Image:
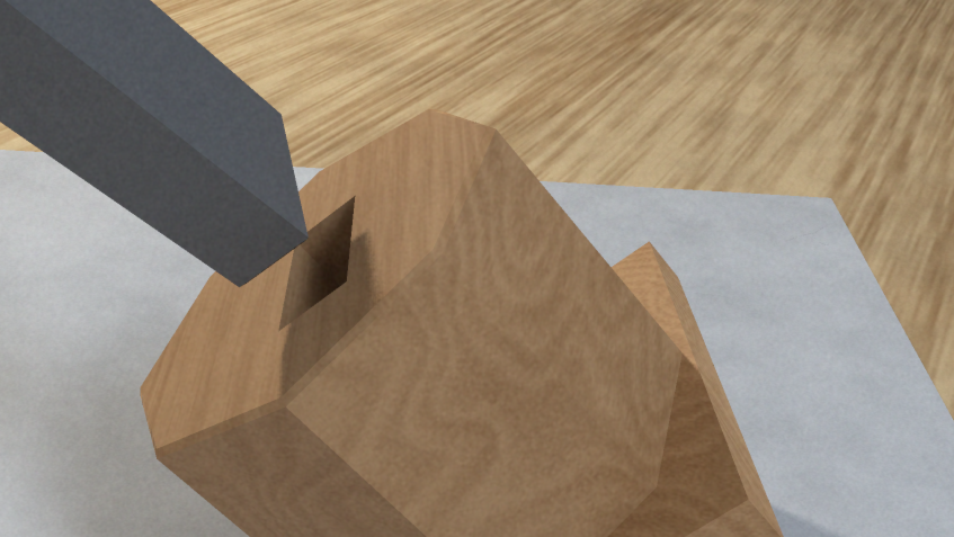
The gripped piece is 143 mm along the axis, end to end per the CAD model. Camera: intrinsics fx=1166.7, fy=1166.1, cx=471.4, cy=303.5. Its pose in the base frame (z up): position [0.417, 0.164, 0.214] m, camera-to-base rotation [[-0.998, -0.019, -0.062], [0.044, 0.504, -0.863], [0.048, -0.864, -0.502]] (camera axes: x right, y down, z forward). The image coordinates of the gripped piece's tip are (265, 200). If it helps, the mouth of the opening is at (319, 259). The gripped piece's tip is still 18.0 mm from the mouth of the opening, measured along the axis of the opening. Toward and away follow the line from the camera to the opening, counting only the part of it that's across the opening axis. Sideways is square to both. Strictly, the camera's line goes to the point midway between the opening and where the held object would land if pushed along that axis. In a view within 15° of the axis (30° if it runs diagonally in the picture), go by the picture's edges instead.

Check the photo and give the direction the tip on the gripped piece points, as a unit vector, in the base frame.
[-0.60, -0.34, -0.72]
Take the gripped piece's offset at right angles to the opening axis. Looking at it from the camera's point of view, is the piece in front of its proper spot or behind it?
front
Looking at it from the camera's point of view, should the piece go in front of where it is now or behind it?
behind
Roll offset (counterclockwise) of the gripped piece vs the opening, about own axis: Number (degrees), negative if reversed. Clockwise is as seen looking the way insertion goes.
-0.5
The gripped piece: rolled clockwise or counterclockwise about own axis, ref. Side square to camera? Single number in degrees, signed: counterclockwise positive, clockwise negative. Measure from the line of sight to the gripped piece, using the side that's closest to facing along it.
-25.6
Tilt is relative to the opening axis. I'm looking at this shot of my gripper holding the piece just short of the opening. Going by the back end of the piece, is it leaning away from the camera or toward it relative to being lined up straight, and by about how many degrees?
Toward the camera, 18.6°
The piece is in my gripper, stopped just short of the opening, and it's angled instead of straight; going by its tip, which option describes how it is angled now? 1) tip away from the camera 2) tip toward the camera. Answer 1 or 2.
1
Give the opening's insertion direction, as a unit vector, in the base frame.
[-0.65, 0.00, -0.76]
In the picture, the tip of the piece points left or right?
right
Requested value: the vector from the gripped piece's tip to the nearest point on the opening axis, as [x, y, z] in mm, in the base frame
[0.9, -1.1, -0.8]
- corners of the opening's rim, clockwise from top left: (295, 240), (355, 195), (346, 281), (278, 331)
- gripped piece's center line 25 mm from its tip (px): (178, 131)
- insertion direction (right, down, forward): [0.62, 0.67, 0.42]
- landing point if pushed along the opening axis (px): (322, 258)
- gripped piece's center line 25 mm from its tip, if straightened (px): (178, 111)
